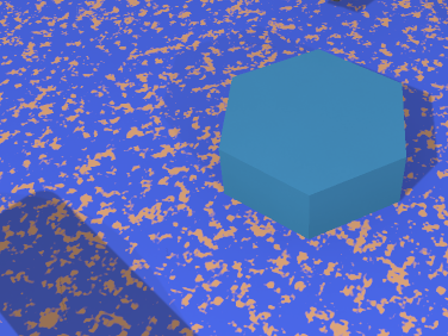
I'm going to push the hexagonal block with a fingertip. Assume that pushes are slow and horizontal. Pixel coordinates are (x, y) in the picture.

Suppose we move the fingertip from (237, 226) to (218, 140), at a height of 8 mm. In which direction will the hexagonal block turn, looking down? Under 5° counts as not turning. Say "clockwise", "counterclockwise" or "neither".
clockwise
